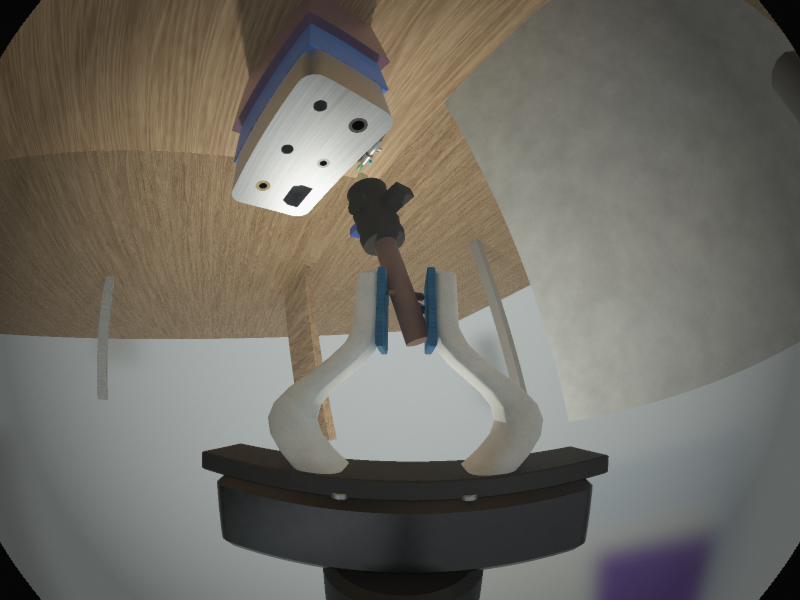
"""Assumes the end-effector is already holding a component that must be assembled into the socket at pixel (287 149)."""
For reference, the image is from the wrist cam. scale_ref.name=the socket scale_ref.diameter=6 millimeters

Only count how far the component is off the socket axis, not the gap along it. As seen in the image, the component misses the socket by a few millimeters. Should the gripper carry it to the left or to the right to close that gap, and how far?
To the left, 32.1 mm
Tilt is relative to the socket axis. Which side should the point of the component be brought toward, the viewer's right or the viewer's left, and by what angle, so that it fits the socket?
The viewer's right, 5°
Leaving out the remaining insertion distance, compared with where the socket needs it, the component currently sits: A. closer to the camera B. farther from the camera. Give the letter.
A
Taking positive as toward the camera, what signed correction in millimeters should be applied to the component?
-5.4 mm
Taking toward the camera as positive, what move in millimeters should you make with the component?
-5.4 mm
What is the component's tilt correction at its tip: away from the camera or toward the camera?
The tip needs 4° toward the camera.
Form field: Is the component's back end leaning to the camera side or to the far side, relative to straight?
The back end leans 4° to the camera side.
